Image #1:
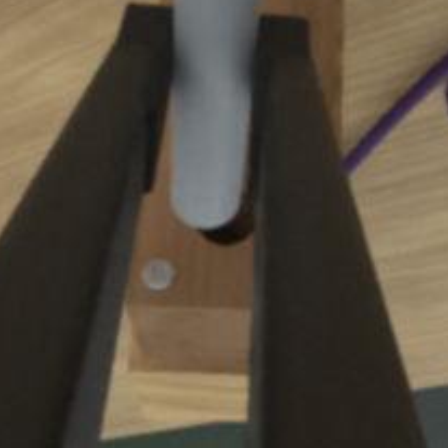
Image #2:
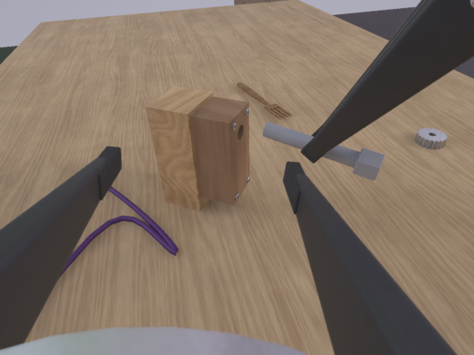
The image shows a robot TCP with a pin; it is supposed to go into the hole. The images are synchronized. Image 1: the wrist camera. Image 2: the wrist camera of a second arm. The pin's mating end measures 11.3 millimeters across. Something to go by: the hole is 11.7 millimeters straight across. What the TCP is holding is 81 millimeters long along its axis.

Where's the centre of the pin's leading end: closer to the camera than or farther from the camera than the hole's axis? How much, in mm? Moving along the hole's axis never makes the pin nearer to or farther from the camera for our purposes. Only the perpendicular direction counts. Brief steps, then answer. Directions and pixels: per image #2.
Image #2: tip at [266, 129], hole at [240, 132]
Image #1: tip at [205, 197], hole at [226, 214]
Let g be the gap along the axis, d the offset away from image #2's camera, and s the offset downward in image #2
s ≈ -5.9 mm
In image #2 it looks 17.6 mm out along the axis: 0.94 g + 0.35 d = 17.6
In image #1 it looks -3.2 mm across the axis (right is positive): -0.76 d + 0.65 s = -3.2
Solving: g = 19.0 mm, d = -0.8 mm
=> Closer, 0.8 mm
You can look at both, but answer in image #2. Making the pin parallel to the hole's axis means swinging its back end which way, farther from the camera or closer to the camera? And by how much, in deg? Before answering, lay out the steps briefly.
If it were straight, the pin would be seen about 74° from end-on
It's seen about 74° from end-on
Its back end leans 74 - 74 = 0°
=> 0°
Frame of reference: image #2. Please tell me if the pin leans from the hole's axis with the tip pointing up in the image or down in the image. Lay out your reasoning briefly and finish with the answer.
Tip at [266, 129]
50 mm back along its center line: [332, 151]
If it were straight, that would be at [335, 141]
The difference has a component of 10.4 px down in the image
At about 1.48 px/mm, that's 10.4 / 1.48 = 7.0 mm
Its back end leans asin(7.0 / 50) = 8° that way, so its tip points up in the image
=> Up
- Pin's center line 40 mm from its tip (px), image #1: [214, 49]
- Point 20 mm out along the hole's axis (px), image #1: [222, 166]
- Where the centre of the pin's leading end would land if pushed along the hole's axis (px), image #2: [241, 124]
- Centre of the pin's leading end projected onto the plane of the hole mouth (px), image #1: [211, 241]
